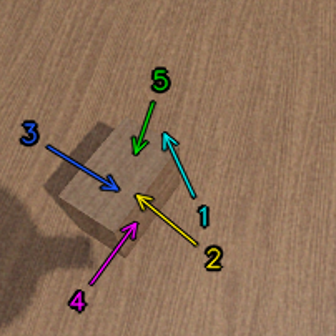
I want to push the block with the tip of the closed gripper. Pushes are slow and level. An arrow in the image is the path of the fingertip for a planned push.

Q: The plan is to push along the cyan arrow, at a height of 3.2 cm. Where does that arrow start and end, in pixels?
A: From (193, 196) to (164, 134)

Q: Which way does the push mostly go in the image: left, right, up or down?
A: up

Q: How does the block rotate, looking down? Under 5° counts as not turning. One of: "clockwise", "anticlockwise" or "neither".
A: anticlockwise
